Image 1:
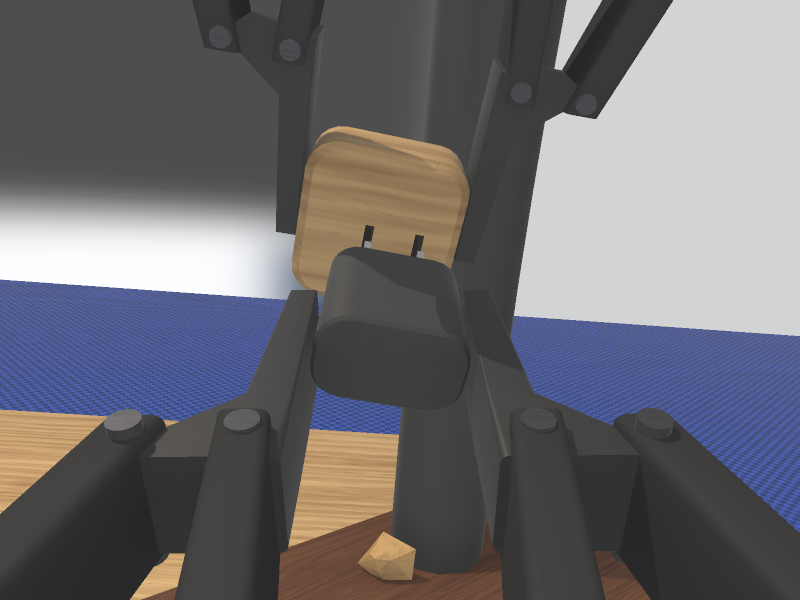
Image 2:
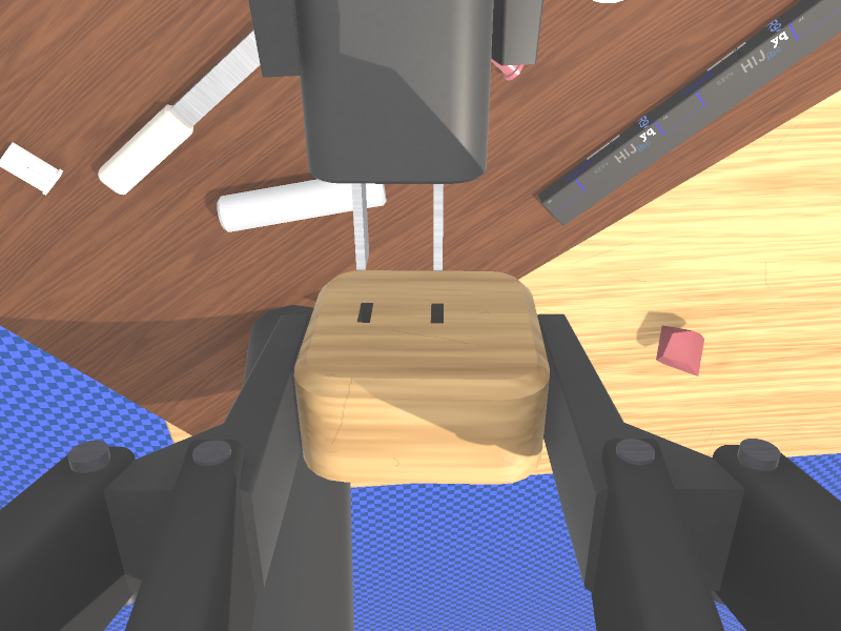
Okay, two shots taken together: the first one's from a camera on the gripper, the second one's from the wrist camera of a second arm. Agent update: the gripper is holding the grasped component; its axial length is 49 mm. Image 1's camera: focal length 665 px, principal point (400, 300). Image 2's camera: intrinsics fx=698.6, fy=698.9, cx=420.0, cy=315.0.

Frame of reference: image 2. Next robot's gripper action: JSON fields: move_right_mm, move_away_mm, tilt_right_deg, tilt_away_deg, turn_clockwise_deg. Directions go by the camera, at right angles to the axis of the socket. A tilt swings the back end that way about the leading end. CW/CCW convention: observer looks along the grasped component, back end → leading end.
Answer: {"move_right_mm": -0.1, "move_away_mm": 0.1, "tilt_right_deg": 0, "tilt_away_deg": 0, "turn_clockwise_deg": 0}
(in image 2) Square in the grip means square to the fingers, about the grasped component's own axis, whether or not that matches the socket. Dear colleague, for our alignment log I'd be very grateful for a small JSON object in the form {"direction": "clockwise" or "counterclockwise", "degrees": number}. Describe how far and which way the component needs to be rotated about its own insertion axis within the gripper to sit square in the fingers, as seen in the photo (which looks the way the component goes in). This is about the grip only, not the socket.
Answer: {"direction": "counterclockwise", "degrees": 11.3}
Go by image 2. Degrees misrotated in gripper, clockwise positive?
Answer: +11.3°
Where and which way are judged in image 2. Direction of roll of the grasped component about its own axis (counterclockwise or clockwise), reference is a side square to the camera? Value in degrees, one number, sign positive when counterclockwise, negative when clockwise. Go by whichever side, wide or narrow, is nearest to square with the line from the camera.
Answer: -3.7
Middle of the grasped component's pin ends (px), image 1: (391, 257)
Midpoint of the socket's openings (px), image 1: (392, 243)
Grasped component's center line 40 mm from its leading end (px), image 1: (390, 340)
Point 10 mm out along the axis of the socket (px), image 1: (392, 258)
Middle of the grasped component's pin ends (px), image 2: (400, 263)
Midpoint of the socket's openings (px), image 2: (401, 312)
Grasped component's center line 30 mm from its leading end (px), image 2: (396, 80)
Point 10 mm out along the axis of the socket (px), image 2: (400, 261)
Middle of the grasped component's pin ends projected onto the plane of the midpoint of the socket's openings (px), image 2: (401, 313)
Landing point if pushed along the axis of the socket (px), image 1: (392, 242)
